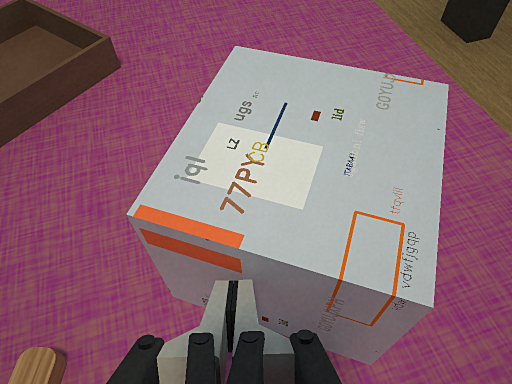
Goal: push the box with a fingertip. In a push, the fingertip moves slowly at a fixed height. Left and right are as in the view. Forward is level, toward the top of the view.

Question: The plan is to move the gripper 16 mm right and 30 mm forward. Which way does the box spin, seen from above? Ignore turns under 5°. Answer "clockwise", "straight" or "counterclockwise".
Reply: straight

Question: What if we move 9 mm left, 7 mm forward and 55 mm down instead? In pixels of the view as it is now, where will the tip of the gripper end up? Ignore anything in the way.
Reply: (225, 322)

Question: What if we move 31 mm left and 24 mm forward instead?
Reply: (164, 244)

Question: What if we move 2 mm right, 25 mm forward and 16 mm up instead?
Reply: (239, 222)

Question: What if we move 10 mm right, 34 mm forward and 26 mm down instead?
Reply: (261, 250)

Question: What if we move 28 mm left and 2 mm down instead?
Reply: (164, 302)

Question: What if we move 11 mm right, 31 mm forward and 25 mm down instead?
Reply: (262, 254)

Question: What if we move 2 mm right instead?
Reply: (241, 299)

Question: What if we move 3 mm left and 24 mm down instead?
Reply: (231, 318)
